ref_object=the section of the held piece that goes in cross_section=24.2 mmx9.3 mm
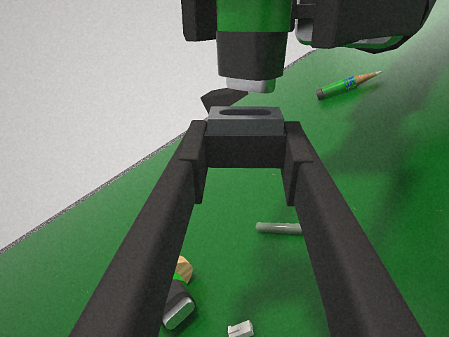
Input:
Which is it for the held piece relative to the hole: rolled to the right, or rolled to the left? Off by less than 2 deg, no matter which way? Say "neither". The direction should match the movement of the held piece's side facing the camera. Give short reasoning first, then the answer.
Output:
Across its tip, its midline runs from (229, 86) to (271, 92)
Matched to the hole, that would run from (225, 89) to (275, 89)
So it's rolled about 35° to the left
Final answer: left
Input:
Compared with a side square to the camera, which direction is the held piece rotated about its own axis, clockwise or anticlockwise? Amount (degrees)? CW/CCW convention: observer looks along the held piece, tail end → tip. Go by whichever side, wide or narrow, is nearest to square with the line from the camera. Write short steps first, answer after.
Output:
Across its tip, its midline runs from (229, 86) to (271, 92)
Square to the camera, that would run from (225, 88) to (275, 89)
So it's rolled about 32° clockwise
Final answer: clockwise, 32 deg
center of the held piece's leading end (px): (249, 89)
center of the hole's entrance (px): (245, 112)
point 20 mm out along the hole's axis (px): (246, 67)
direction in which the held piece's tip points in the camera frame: [0.01, 0.88, 0.47]
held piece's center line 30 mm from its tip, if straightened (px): (252, 15)
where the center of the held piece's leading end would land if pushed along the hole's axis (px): (249, 110)
